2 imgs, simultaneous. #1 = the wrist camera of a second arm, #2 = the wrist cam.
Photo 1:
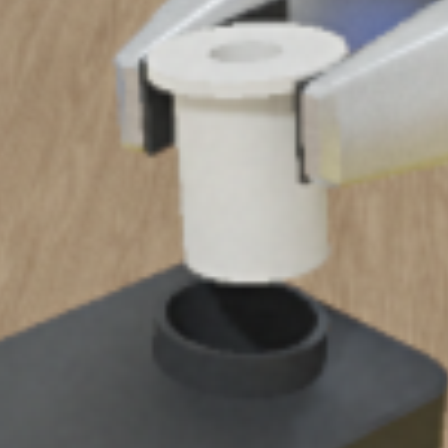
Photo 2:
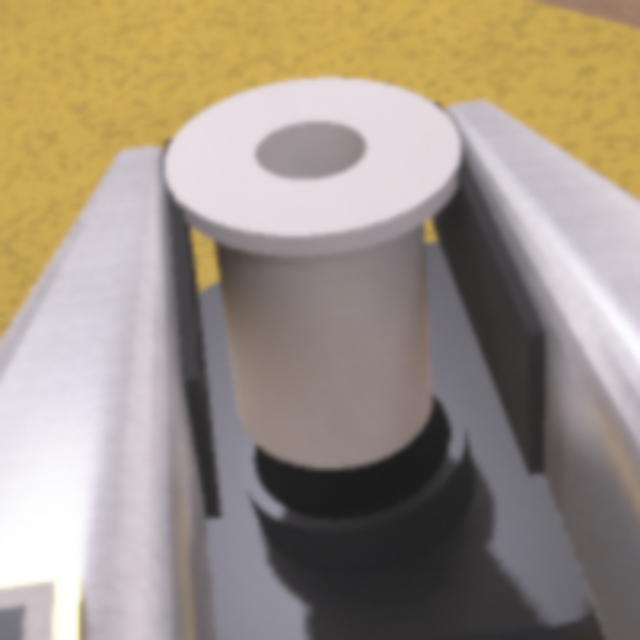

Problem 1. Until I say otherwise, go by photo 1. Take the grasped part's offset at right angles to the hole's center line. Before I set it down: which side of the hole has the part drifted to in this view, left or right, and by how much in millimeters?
Right, 2 millimeters

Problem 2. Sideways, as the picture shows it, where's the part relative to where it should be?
Too far right

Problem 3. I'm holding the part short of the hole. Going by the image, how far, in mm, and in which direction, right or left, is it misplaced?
2 mm, right

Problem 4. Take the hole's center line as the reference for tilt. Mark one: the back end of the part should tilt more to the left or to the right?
right

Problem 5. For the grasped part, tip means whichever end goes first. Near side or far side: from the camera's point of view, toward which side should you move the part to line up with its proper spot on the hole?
Near side

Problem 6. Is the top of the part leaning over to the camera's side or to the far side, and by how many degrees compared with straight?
To the far side, 6 degrees.
